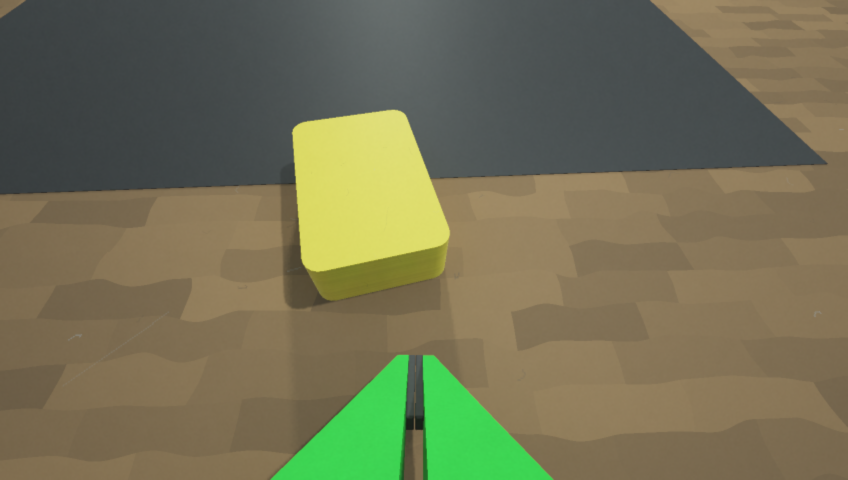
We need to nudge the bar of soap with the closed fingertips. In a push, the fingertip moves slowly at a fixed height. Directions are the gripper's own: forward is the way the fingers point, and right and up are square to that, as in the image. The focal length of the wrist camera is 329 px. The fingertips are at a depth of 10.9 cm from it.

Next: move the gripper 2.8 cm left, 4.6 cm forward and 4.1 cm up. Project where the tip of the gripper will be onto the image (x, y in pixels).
(353, 213)

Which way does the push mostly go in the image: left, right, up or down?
up

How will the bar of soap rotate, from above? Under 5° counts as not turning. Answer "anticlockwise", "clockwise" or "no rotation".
clockwise

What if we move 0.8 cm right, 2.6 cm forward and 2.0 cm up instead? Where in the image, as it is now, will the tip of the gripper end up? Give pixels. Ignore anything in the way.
(436, 274)

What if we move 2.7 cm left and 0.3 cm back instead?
(330, 365)

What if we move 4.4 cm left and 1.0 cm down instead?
(283, 383)

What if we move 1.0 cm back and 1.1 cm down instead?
(414, 409)
